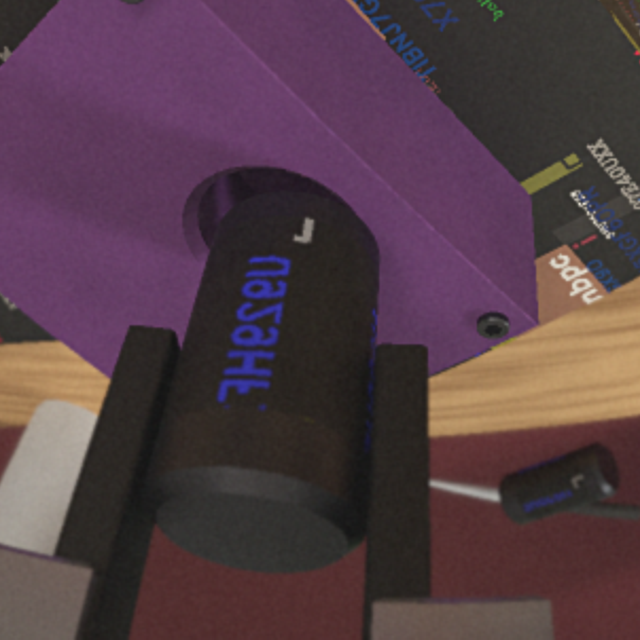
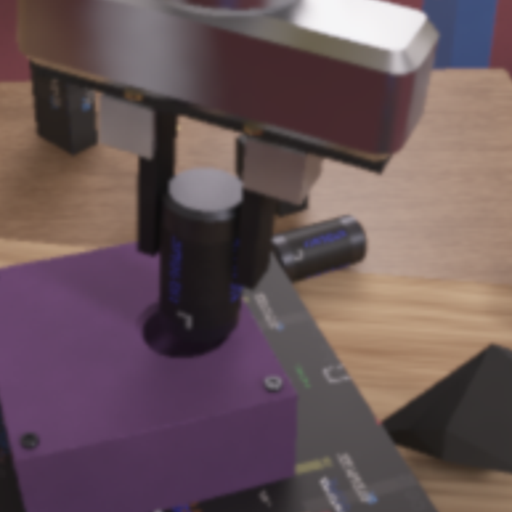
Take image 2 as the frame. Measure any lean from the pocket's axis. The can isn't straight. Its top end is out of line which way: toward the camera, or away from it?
toward
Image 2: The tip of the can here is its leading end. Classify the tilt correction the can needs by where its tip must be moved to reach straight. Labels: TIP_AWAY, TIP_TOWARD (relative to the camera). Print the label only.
TIP_TOWARD
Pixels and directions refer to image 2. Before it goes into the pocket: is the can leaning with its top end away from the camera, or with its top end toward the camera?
toward
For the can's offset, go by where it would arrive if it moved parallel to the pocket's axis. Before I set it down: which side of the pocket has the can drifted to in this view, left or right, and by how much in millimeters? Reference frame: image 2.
Right, 4.9 millimeters
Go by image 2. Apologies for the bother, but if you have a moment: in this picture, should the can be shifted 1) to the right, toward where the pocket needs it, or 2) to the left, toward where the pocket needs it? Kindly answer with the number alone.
2
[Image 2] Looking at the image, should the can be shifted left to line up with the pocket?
Yes
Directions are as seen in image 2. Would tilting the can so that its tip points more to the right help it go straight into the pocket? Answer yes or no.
yes
